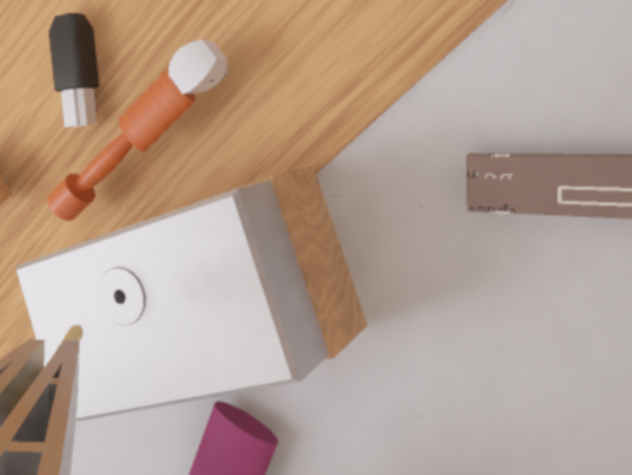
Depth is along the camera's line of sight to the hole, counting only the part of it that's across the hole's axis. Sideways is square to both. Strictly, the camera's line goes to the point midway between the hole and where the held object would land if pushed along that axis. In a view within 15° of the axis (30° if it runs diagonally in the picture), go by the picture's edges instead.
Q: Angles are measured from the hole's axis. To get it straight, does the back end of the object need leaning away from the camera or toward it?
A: Away from the camera
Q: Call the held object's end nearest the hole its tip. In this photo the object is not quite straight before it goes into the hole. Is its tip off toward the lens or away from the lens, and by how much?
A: Away from the lens, 29°
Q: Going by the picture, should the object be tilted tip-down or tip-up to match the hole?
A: tip-down
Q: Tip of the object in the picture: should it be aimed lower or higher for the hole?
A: lower
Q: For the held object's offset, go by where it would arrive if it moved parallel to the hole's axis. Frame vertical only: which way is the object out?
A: Toward the bottom
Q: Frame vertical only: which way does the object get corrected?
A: Toward the top
